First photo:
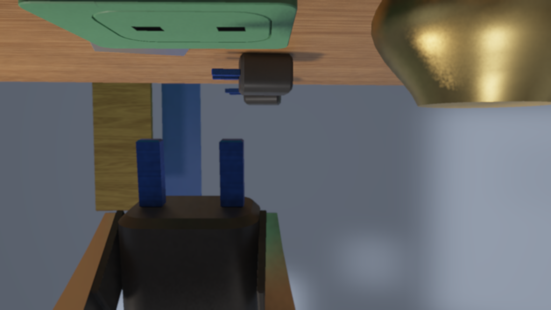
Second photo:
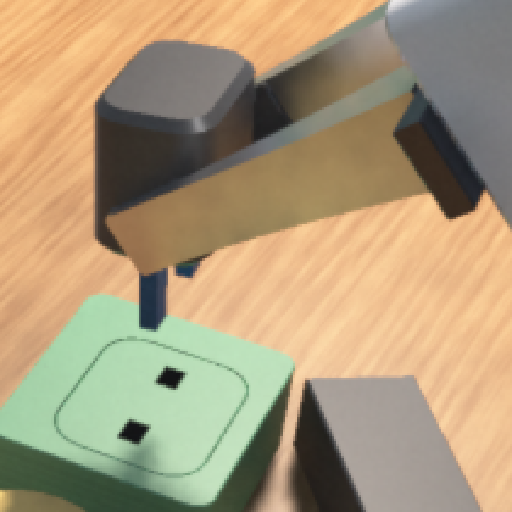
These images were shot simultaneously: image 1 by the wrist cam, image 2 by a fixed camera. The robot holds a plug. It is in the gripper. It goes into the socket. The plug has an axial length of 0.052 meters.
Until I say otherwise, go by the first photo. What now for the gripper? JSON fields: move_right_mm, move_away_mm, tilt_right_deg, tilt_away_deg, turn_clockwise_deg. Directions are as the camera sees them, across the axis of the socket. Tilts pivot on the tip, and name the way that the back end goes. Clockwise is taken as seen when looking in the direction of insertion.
{"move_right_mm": 0.2, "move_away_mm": 0.6, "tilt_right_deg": -1, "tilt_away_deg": -6, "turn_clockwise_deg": 1}
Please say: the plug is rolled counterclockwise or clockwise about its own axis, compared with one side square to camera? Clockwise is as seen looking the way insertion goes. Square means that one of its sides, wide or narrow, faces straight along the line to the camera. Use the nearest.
Counterclockwise
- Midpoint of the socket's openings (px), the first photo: (189, 29)
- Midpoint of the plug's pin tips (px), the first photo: (190, 139)
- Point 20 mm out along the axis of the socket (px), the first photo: (190, 104)
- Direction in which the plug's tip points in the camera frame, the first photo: [0.00, -0.99, -0.17]
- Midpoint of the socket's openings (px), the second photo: (152, 404)
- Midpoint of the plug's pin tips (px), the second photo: (170, 296)
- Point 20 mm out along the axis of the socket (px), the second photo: (163, 331)
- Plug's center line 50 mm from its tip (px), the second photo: (175, 88)
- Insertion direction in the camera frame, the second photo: [-0.05, 0.85, 0.52]
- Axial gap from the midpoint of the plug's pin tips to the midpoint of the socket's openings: 29 mm
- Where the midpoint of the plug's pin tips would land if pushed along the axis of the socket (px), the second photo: (155, 405)
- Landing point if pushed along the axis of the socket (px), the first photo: (189, 28)
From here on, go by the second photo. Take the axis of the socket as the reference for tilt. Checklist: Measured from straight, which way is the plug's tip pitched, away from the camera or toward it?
The tip is pitched 2° toward the camera.
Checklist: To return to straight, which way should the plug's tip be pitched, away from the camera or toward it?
The tip should be pitched 2° away from the camera.
